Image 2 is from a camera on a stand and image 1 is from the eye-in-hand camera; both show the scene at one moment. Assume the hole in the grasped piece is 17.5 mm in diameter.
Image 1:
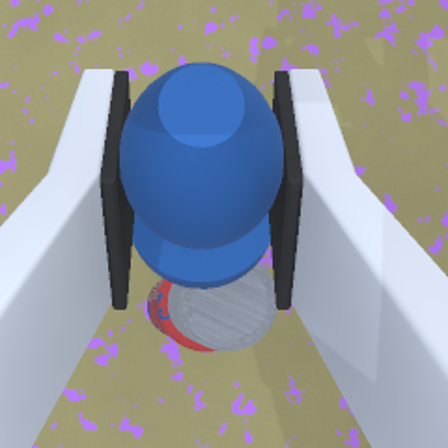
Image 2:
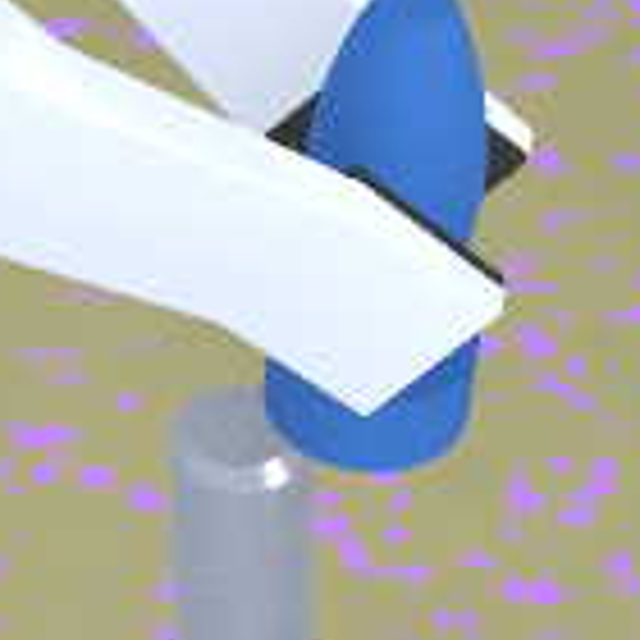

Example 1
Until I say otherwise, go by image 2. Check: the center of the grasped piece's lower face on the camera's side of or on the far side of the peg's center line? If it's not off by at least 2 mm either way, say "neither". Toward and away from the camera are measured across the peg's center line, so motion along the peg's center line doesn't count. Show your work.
Leading end at [366, 402], peg at [241, 426]
Gap along the axis ≈ 1.3 mm
Pushed straight on, it lands at [366, 410]
Its miss has a component of 16.7 px away from the camera
Scale that way ≈ 6.64 px/mm
Offset = 16.7 / 6.64 = 2.5 mm
Answer: Far side

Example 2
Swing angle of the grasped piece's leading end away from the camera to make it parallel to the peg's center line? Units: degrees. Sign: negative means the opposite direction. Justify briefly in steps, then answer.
If it were straight, the grasped piece would be seen about 43° from end-on
It's seen about 47° from end-on
Its tail end leans 47 - 43 = 4° away from the camera, so its leading end points towards the camera
Answer: 4

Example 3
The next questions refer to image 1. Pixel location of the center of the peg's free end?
[229, 301]

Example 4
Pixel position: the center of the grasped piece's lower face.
[201, 216]

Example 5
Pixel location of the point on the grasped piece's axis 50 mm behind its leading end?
[201, 129]

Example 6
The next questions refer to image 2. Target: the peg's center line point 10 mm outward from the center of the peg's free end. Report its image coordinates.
[240, 365]

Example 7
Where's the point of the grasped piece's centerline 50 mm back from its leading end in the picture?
[408, 58]

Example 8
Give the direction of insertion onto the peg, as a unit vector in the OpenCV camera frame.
[-0.04, 0.69, 0.72]

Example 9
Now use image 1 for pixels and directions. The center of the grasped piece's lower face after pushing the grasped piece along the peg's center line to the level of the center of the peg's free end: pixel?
[200, 217]
